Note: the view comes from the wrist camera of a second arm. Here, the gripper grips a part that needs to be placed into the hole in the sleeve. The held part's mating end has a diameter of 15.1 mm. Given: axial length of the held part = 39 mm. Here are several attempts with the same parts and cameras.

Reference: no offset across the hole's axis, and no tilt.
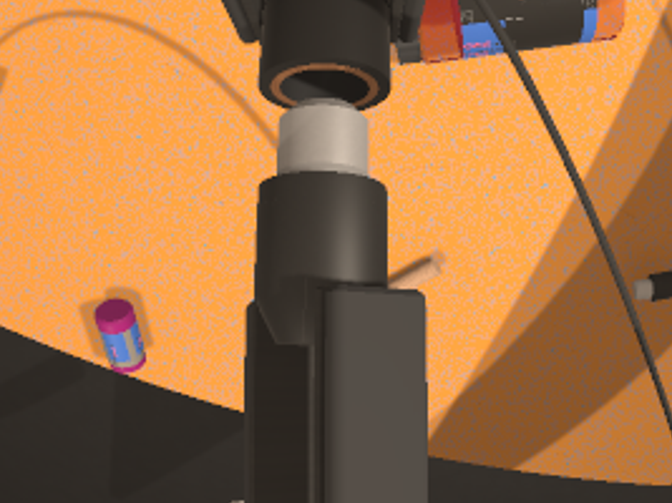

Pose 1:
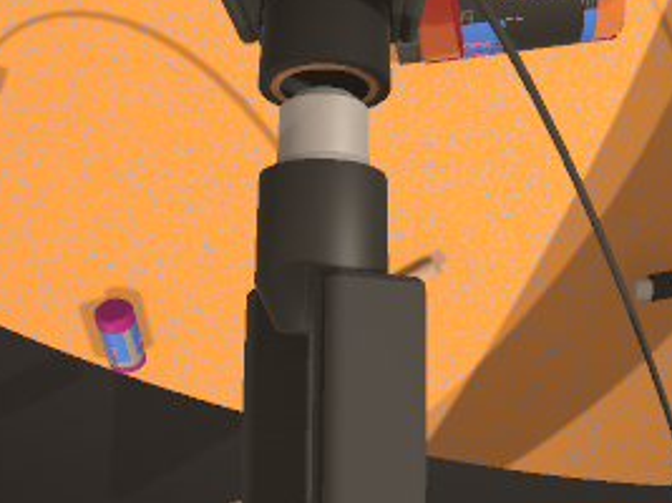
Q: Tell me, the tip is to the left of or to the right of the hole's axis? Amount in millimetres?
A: 0.0 mm

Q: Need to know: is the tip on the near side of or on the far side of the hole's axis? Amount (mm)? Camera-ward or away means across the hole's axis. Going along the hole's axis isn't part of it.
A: 0.0 mm

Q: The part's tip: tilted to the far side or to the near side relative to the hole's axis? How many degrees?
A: 0.0°
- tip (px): (324, 100)
